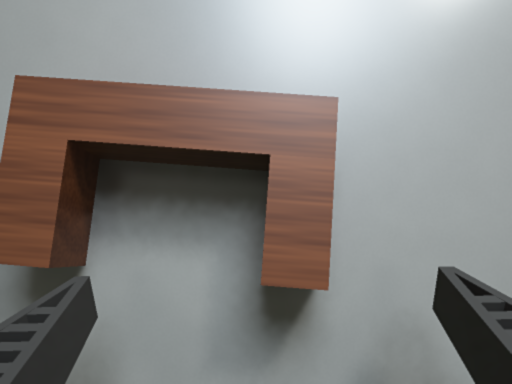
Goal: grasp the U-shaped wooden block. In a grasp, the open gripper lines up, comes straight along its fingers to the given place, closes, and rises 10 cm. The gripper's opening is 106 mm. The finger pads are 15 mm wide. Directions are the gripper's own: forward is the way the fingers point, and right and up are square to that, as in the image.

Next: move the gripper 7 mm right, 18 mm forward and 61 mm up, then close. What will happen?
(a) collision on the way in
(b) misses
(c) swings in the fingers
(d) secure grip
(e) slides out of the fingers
b

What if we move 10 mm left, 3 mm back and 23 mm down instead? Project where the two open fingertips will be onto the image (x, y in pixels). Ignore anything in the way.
(72, 361) and (398, 353)

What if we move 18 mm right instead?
(151, 295) and (494, 286)

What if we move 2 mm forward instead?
(96, 293) and (432, 284)
